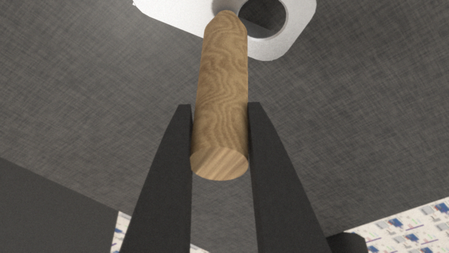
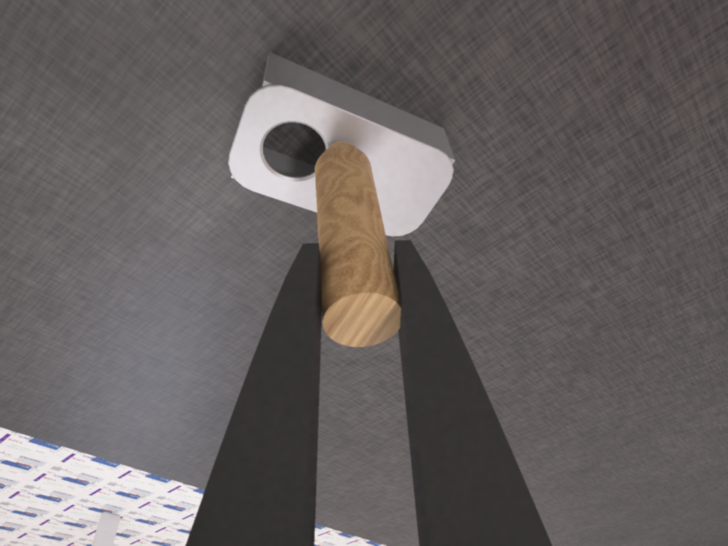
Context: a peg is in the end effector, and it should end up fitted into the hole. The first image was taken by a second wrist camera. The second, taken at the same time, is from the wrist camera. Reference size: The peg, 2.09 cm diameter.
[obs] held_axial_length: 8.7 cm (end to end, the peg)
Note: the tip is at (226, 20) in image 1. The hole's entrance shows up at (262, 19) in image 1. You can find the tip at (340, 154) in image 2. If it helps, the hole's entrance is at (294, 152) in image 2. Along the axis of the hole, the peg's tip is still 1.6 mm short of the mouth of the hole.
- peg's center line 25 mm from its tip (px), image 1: (224, 52)
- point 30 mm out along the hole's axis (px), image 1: (266, 55)
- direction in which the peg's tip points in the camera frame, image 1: [0.04, -0.77, 0.64]
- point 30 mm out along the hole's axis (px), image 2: (291, 198)
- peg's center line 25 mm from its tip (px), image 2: (345, 189)
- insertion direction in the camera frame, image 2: [-0.06, -0.70, 0.71]
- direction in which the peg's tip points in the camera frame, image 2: [-0.10, -0.68, 0.73]
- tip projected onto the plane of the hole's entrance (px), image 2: (340, 152)
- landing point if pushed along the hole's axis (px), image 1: (226, 18)
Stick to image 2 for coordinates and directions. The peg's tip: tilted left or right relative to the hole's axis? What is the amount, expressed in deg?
2.0° left
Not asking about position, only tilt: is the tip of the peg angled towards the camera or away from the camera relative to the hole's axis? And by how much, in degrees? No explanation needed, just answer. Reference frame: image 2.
2.2° away
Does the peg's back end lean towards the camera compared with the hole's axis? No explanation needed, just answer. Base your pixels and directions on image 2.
yes
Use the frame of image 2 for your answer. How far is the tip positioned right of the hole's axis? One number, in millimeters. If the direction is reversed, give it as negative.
17.9
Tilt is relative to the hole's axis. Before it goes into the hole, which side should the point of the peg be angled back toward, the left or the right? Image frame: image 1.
It should be angled back toward the left.
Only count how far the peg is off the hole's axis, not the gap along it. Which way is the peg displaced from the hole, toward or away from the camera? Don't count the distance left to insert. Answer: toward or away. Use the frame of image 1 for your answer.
toward
